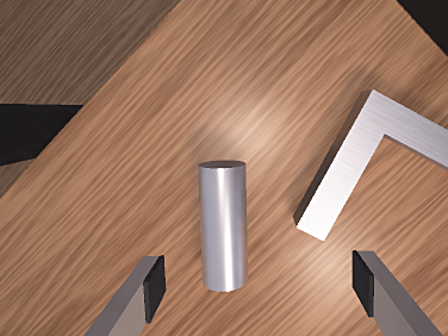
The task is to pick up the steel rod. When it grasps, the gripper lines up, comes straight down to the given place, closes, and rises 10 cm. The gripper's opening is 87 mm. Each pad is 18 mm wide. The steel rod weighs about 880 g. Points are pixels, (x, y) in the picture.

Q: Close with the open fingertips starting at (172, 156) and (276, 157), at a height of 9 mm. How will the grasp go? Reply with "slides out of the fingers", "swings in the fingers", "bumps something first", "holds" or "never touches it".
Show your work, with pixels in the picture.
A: Way in: clear.
The fingers overlap it by 29 mm from their tips.
Width at the pads: 37 mm
Once gripped, the pads press on it head-on.
Weight: about 880 g
Center of mass: (223, 222), 48 mm horizontally from the middle of where it's gripped
That's more twist than the pads can resist.
Answer: swings in the fingers
